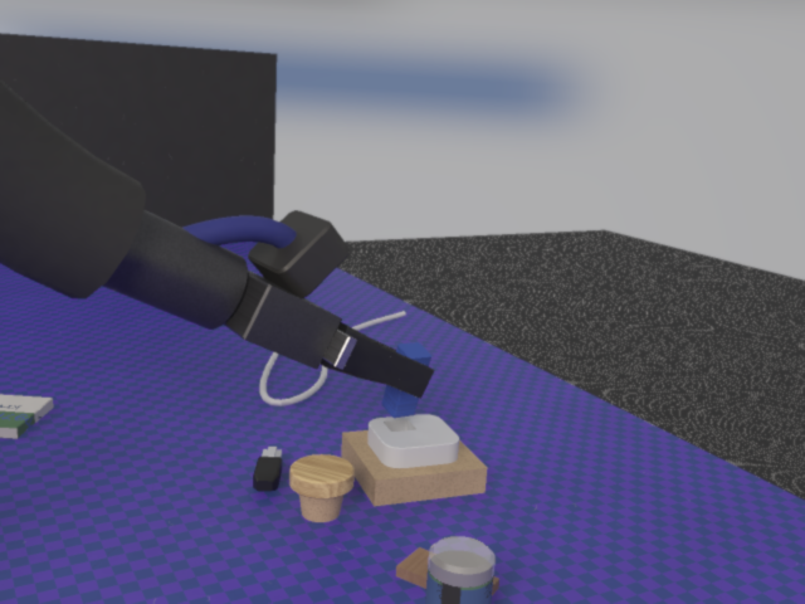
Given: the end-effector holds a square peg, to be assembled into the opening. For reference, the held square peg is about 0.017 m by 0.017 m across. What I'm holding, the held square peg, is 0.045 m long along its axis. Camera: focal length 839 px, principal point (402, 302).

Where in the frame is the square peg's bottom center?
(397, 409)

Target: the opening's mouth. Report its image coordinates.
(399, 425)

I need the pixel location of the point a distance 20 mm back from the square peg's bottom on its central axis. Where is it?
(405, 383)

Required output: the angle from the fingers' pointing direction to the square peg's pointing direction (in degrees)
66°

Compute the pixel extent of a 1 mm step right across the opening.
1.5

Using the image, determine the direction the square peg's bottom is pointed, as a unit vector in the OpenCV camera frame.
[-0.24, 0.87, 0.43]

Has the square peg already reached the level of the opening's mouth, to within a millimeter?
No

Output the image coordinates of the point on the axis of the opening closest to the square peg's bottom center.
(400, 412)

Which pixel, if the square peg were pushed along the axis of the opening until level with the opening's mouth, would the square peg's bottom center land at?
(396, 422)

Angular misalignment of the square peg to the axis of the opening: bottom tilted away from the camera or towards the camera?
Away

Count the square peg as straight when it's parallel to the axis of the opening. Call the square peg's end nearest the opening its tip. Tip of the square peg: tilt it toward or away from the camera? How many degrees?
Toward, 12°

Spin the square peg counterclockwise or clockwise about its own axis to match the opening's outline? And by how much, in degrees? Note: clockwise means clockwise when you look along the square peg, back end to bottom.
Clockwise, 12°

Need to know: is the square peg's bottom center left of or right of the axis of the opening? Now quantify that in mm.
Left, 2.0 mm

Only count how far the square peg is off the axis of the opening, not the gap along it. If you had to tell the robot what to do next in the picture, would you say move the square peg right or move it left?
I'd say move it right.

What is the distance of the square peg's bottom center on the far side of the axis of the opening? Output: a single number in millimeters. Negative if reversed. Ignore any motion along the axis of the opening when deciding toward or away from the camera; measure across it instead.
5.1

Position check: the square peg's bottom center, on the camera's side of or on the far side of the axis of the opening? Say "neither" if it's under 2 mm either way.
Far side

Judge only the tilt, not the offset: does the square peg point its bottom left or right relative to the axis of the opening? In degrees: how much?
Left, 11°

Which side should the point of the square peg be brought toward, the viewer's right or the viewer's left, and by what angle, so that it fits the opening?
The viewer's right, 11°
